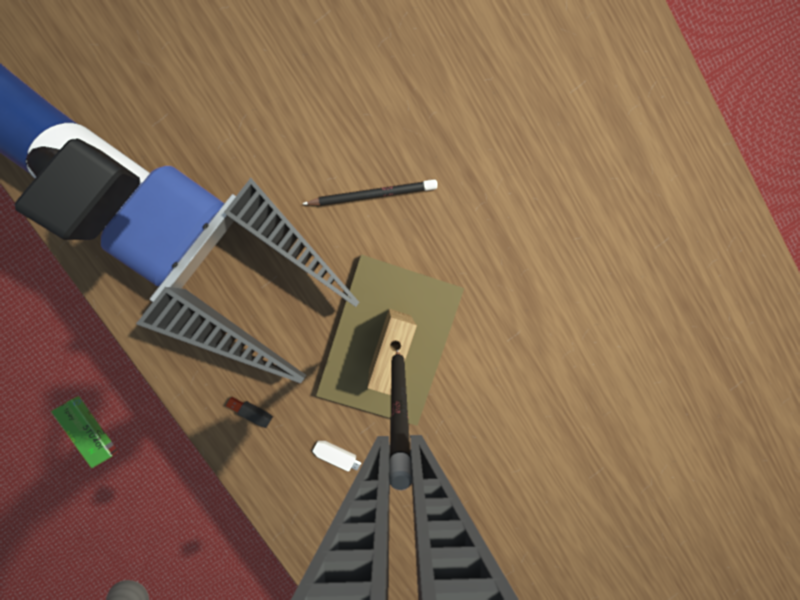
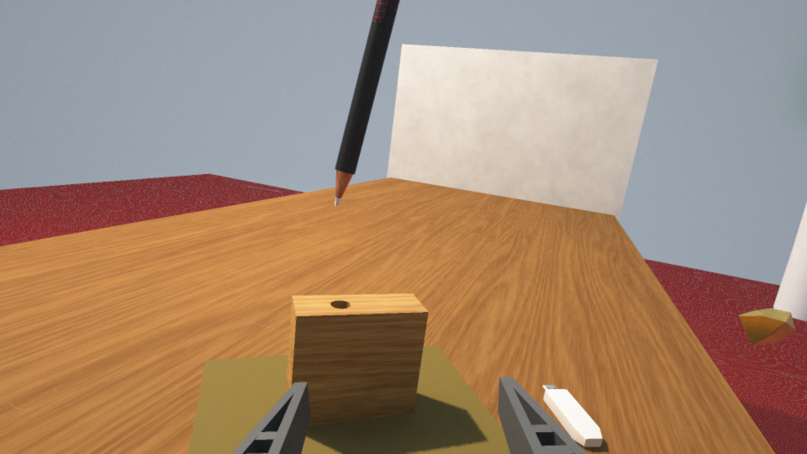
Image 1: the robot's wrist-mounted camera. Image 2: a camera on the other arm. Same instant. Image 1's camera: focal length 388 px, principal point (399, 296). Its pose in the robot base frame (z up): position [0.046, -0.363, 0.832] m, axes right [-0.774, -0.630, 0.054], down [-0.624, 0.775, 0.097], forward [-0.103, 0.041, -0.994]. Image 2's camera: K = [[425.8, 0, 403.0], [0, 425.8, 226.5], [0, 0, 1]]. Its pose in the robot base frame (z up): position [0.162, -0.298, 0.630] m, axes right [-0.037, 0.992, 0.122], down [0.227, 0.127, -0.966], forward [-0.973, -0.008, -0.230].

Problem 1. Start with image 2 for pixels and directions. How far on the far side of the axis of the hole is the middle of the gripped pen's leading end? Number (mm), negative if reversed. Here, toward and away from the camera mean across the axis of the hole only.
-3.7
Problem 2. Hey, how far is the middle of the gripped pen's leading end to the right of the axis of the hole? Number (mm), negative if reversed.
-5.3
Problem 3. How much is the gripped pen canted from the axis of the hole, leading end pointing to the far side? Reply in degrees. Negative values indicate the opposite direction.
-3
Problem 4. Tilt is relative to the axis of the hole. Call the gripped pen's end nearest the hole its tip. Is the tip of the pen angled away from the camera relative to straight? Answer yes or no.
no
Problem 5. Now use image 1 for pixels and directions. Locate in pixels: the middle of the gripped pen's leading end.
(397, 350)
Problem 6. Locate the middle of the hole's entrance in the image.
(395, 345)
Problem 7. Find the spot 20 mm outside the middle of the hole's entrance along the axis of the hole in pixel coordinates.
(396, 352)
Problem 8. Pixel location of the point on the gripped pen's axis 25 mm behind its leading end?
(398, 368)
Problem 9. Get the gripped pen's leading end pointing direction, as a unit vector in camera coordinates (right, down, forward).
[-0.01, -0.25, 0.97]
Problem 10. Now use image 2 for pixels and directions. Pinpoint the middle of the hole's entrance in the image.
(340, 304)
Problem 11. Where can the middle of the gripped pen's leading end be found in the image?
(336, 206)
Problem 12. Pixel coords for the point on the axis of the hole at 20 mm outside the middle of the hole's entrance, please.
(344, 259)
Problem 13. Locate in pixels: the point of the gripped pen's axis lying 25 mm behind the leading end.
(352, 142)
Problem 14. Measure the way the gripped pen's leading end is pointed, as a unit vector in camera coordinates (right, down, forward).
[-0.27, 0.95, 0.16]
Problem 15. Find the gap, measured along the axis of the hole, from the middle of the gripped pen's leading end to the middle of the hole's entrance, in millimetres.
42.3
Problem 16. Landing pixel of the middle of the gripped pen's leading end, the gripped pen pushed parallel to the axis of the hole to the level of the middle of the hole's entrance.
(327, 307)
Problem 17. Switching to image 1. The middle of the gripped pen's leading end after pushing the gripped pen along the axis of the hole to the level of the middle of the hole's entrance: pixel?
(394, 337)
